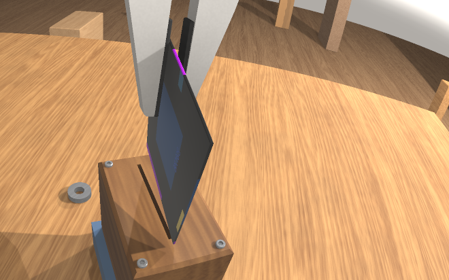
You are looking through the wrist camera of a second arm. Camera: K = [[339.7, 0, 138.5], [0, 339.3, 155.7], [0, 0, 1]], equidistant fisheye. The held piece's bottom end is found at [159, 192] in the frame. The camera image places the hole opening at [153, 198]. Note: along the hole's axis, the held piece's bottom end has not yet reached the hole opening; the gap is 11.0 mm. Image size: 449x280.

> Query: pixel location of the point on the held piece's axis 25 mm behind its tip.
[163, 168]
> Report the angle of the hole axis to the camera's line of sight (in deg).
43.6
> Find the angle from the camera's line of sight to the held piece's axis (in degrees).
24.6
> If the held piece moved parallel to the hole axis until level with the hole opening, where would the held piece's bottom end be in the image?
[158, 207]
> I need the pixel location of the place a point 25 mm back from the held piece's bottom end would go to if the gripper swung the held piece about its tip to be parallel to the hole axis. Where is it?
[164, 152]
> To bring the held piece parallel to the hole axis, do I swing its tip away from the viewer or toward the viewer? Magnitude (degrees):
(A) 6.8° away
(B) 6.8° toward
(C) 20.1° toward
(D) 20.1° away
C
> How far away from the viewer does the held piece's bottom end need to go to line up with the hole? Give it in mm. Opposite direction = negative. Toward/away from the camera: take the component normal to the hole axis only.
6.2
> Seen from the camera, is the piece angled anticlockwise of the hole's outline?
No
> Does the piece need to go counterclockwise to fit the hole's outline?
Yes
